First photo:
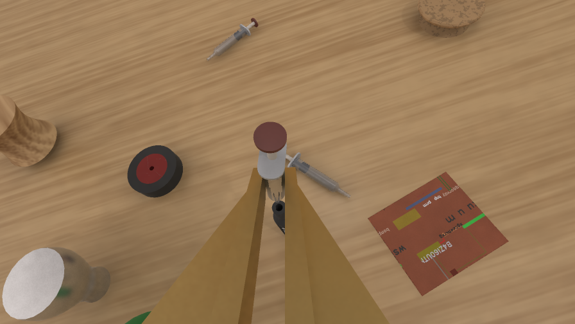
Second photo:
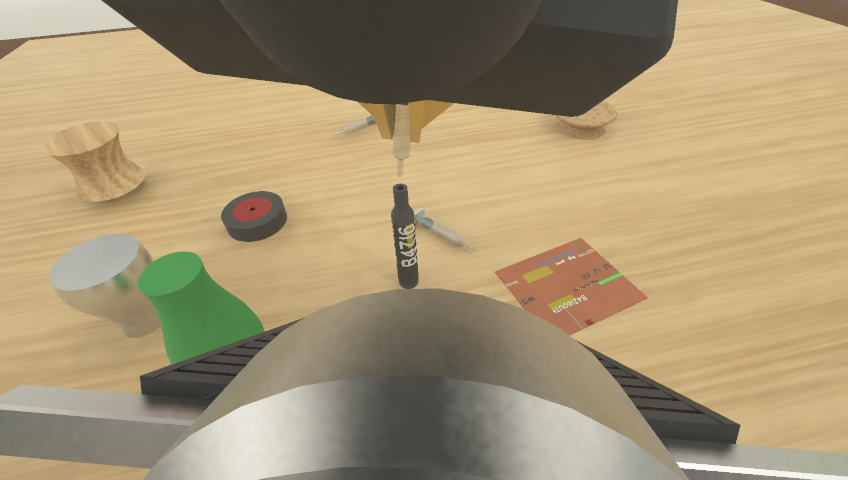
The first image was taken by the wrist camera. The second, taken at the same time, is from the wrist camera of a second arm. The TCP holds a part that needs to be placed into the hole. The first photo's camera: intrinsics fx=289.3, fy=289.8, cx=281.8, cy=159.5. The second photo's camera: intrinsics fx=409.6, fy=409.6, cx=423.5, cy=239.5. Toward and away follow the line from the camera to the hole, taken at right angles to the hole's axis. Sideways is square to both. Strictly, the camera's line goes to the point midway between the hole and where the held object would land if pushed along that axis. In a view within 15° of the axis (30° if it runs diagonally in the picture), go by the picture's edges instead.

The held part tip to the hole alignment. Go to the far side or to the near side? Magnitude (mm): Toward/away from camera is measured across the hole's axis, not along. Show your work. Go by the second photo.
The second photo: tip at [399, 175], hole at [400, 187]
The first photo: tip at [277, 200], hole at [279, 207]
Let g be the gap along the axis, d the offset away from the second photo's camera, and s the offset to the right in the second photo
s ≈ 0.4 mm
In the second photo it looks 6.7 mm out along the axis: 0.81 g + 0.59 d = 6.7
In the first photo it looks 3.8 mm out along the axis: 0.3 g + 0.89 d - 0.35 s = 3.8
Solving: g = 6.7 mm, d = 2.2 mm
Answer: 2.2 mm to the near side
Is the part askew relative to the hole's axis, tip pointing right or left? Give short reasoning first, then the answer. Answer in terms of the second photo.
Tip at [399, 175]
30 mm back along its center line: [402, 126]
If it were straight, that would be at [395, 126]
The difference has a component of 7.7 px right
At about 1.98 px/mm, that's 7.7 / 1.98 = 3.9 mm
Its back end leans asin(3.9 / 30) = 7° that way, so its tip points left
Answer: Left
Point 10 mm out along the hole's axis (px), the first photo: [276, 202]
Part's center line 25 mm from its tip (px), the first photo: [275, 185]
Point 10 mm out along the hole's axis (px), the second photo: [398, 173]
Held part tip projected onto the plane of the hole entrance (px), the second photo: [400, 185]
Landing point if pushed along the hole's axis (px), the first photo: [279, 203]
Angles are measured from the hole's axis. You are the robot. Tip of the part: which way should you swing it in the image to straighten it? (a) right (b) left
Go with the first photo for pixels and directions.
a
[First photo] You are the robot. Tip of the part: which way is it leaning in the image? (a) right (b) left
b
